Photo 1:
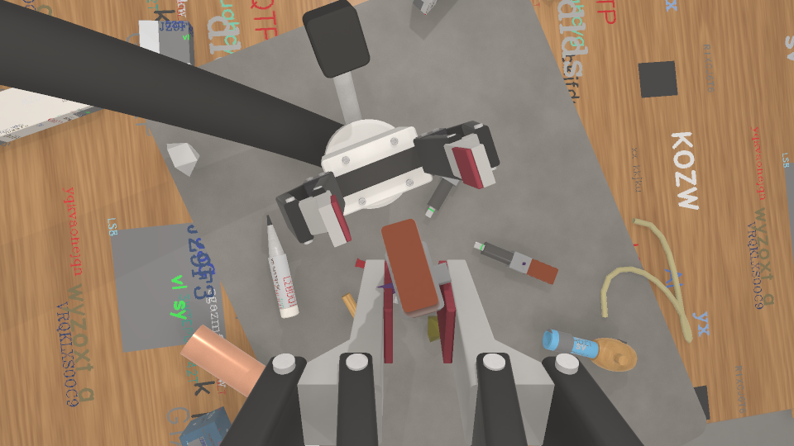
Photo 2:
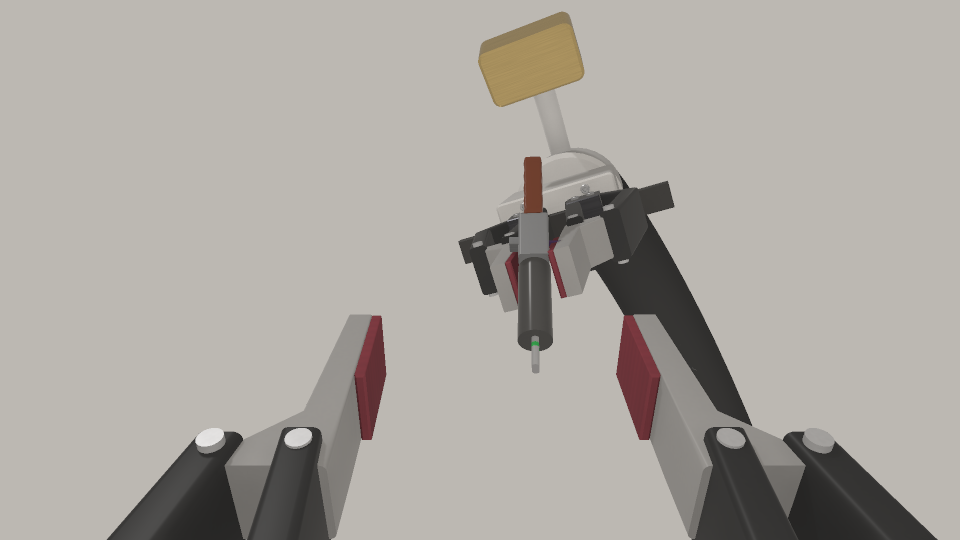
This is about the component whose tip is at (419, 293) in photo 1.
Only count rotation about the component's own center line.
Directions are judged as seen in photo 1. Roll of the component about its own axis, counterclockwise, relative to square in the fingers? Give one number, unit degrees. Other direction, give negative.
16

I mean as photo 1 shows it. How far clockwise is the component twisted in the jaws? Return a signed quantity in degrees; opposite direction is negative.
-16

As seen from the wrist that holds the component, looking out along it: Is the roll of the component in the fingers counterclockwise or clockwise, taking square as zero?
counterclockwise
